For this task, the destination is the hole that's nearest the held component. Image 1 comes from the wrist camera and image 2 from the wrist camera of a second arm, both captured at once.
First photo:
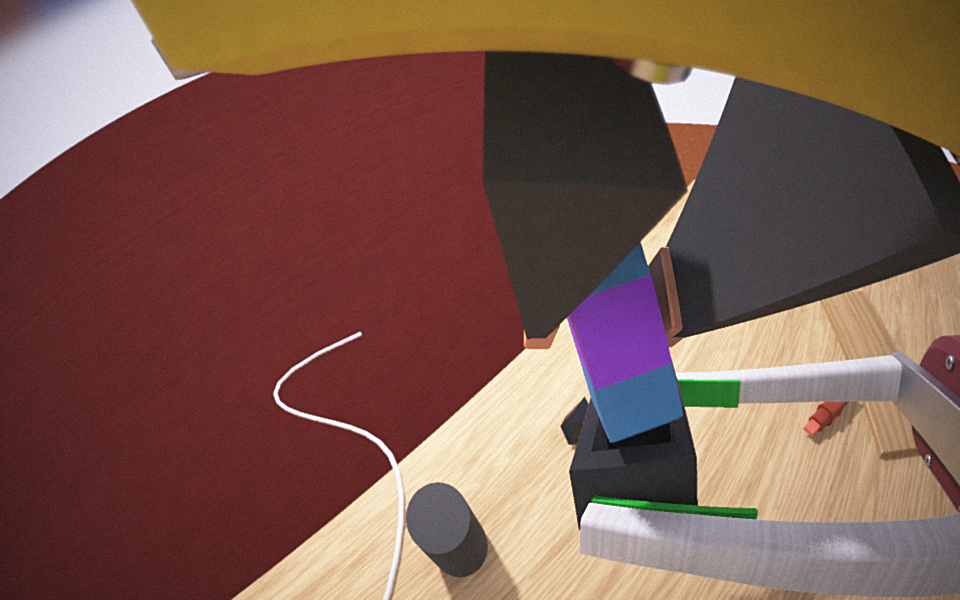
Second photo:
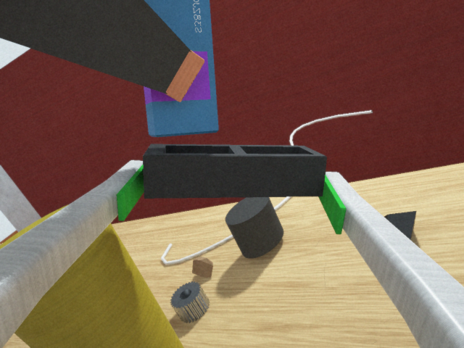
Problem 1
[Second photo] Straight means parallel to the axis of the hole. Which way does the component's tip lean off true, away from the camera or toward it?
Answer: Toward
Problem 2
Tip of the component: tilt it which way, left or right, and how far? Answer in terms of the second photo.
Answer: 5° to the left
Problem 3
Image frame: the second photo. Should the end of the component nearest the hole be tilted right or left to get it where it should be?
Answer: left
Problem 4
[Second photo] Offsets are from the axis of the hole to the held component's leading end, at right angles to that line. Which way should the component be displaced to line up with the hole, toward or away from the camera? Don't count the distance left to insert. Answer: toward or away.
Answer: away
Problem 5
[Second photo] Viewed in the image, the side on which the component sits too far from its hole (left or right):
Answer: Left
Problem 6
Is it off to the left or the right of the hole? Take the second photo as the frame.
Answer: left
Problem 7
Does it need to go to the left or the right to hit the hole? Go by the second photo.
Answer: right
